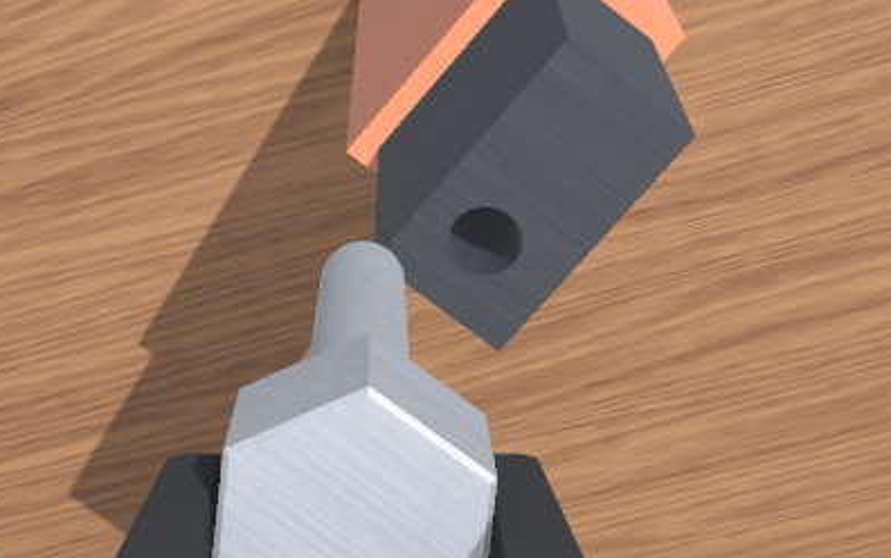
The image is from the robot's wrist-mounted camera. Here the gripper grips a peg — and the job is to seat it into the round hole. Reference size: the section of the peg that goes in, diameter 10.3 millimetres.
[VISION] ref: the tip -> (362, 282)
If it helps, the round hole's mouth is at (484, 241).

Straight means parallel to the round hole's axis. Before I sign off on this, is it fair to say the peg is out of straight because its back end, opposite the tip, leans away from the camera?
No

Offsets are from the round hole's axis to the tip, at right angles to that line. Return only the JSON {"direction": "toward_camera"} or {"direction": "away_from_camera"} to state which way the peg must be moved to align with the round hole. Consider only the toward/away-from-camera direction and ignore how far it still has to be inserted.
{"direction": "away_from_camera"}

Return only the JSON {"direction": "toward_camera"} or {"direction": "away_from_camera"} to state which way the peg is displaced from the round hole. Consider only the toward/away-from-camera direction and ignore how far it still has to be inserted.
{"direction": "toward_camera"}
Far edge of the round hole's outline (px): (485, 275)
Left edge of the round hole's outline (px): (447, 242)
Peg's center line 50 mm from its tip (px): (356, 422)
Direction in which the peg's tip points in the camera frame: [0.00, -0.06, 1.00]
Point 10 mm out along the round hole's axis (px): (488, 272)
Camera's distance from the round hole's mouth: 24.4 cm
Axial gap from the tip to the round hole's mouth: 0.038 m
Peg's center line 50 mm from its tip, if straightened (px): (349, 531)
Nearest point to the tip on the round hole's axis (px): (499, 375)
